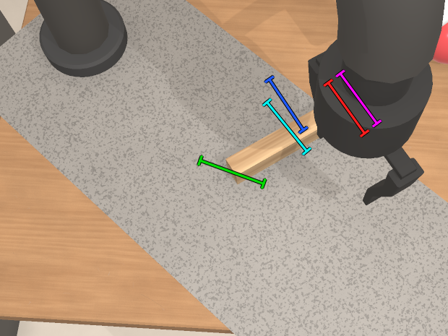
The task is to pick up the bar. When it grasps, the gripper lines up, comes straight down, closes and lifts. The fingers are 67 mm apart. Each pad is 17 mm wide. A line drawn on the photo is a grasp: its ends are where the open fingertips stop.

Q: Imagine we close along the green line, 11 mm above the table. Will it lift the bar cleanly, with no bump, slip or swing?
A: No.
